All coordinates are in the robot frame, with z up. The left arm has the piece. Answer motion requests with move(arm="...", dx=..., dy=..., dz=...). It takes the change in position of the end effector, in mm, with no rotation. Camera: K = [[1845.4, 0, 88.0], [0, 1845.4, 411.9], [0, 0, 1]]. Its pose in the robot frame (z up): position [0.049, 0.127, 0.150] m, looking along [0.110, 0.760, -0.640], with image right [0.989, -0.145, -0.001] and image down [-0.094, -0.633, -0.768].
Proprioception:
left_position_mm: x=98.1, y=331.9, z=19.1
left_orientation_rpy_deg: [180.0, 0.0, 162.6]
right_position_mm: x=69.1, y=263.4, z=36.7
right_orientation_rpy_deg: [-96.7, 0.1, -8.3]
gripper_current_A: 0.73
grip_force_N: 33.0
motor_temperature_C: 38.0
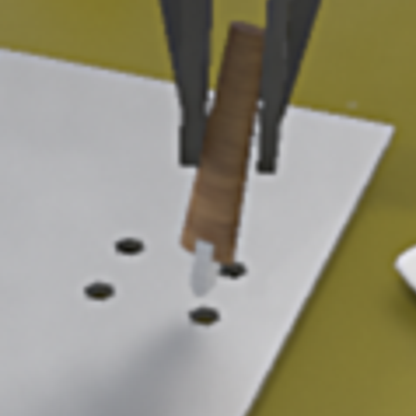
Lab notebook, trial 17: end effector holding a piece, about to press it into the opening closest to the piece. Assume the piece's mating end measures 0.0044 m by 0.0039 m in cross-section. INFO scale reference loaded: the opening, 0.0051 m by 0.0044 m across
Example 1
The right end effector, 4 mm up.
move(arm="right", dx=0.0, dy=0.0, dz=4.0)
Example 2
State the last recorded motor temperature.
38.0 C
